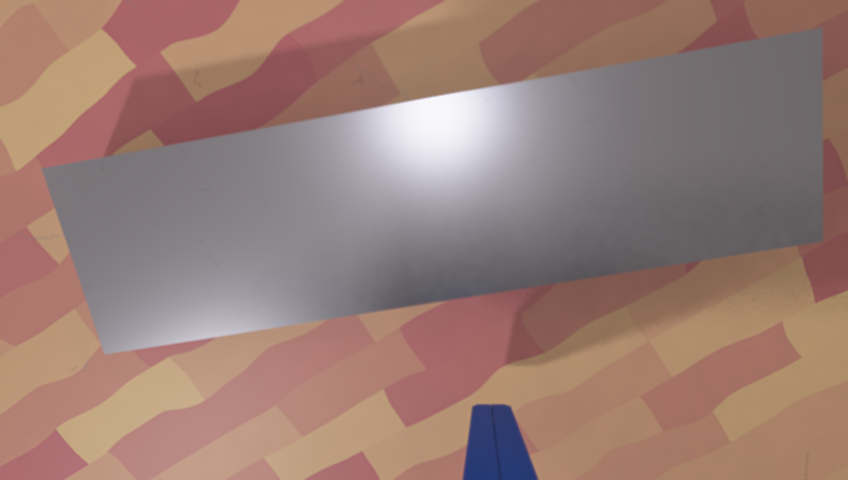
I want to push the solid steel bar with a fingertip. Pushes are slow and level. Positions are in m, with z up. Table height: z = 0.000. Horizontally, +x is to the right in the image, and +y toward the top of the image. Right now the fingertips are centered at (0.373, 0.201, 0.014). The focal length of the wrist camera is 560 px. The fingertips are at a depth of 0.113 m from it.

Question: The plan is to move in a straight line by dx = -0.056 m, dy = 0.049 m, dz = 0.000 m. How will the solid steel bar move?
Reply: It slides, and turns clockwise by about 25° (seen from above).

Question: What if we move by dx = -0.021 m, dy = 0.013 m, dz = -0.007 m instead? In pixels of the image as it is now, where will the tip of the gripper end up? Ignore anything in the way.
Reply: (386, 342)

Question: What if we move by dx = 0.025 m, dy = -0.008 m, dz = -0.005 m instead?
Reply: (604, 441)
